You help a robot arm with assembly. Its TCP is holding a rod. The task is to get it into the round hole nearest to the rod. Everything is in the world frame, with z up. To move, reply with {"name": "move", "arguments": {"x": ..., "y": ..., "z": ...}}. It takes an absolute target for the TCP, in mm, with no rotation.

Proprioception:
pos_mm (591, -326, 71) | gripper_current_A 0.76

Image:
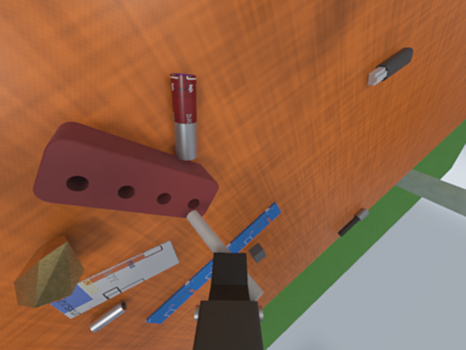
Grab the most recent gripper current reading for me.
0.76 A

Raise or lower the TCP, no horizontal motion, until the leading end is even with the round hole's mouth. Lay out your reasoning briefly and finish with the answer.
Now at (591, -326, 71)
Move by (0, 0, -8)
x: 591 + 0 = 591
y: -326 + 0 = -326
z: 71 - 8 = 63
Answer: {"name": "move", "arguments": {"x": 591, "y": -326, "z": 63}}

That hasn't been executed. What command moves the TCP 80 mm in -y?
{"name": "move", "arguments": {"x": 591, "y": -406, "z": 71}}
